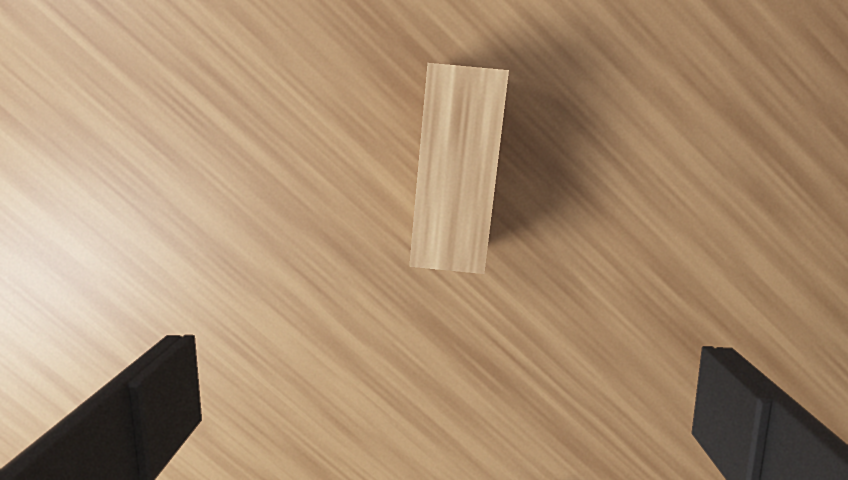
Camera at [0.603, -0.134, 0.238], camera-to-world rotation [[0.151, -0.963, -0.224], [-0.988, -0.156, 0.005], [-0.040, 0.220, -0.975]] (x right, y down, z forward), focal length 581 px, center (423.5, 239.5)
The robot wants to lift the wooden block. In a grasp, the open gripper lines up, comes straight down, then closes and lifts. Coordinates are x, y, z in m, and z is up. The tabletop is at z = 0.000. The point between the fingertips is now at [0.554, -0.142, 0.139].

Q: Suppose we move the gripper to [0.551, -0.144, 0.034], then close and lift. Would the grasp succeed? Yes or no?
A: Yes
